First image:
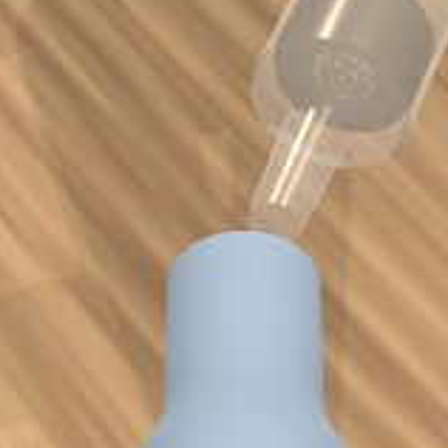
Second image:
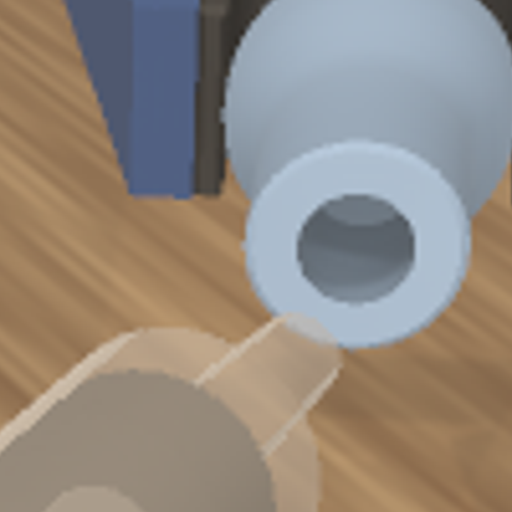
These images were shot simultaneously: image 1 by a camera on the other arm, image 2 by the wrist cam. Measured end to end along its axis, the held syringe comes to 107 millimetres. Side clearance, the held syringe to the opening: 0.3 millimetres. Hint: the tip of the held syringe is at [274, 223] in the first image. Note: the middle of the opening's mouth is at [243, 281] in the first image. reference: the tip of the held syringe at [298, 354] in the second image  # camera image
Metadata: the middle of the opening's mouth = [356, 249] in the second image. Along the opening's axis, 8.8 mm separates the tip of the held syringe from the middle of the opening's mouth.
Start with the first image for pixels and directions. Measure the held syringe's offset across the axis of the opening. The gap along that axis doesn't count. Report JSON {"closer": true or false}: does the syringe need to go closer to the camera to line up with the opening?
{"closer": true}

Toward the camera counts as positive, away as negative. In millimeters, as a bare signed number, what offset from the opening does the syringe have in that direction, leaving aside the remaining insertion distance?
-2.5

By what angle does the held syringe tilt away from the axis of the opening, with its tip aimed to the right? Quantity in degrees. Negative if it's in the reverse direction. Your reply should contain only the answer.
-18
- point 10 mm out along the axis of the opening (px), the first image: [243, 189]
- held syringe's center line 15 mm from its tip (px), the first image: [330, 103]
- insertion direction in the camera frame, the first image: [0.00, 0.73, -0.68]
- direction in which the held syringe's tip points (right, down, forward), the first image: [-0.31, 0.69, -0.65]
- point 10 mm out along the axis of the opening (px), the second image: [348, 319]
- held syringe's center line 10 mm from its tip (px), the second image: [222, 425]
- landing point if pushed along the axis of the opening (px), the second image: [306, 292]
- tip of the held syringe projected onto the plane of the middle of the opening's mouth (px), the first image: [275, 304]

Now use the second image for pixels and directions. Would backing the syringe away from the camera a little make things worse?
Yes

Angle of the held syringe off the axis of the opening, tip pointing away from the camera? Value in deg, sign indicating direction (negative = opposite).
-2

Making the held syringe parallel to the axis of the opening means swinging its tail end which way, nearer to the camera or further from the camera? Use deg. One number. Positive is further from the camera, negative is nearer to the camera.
-2
